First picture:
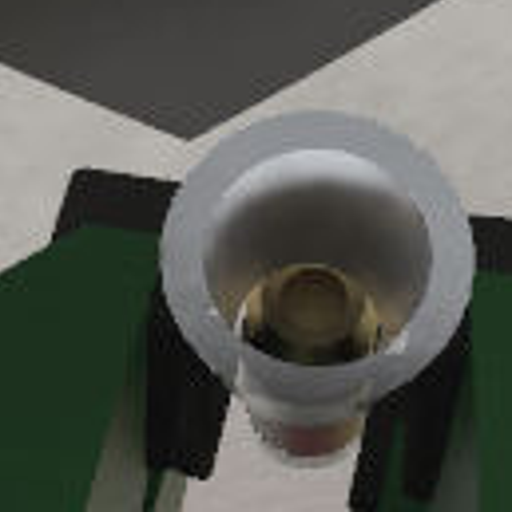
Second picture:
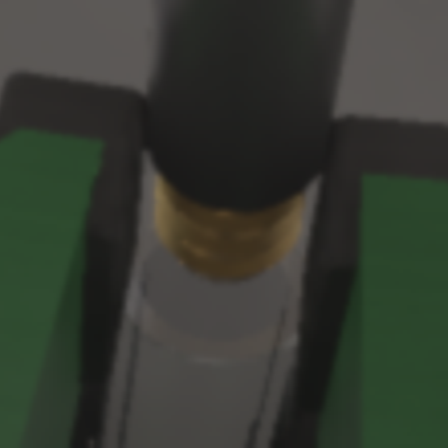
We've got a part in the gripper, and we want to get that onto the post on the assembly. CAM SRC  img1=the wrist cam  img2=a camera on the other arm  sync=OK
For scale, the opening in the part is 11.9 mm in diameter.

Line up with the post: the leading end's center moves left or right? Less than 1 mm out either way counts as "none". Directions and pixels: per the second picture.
none
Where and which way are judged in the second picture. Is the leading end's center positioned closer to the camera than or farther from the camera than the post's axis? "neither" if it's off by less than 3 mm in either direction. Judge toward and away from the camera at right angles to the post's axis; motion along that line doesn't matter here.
Closer
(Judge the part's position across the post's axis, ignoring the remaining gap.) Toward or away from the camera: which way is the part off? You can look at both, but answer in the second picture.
Toward the camera
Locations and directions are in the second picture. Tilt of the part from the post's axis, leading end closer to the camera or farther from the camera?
Farther
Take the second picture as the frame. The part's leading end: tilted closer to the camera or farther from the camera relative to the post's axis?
Farther
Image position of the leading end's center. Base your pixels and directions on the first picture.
(308, 332)
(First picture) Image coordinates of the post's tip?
(313, 297)
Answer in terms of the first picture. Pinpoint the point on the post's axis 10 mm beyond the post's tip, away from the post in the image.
(315, 262)
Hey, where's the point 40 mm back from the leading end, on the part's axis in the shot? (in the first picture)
(315, 275)
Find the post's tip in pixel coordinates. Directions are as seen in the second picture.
(225, 236)
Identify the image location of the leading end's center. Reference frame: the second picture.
(215, 283)
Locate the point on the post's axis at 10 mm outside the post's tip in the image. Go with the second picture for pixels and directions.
(218, 297)
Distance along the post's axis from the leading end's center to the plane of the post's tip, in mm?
1.6 mm
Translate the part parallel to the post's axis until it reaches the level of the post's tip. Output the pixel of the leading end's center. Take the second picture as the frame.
(216, 273)
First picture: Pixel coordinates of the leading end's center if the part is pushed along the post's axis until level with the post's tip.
(308, 337)
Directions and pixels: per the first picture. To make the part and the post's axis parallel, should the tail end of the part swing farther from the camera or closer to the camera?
Farther
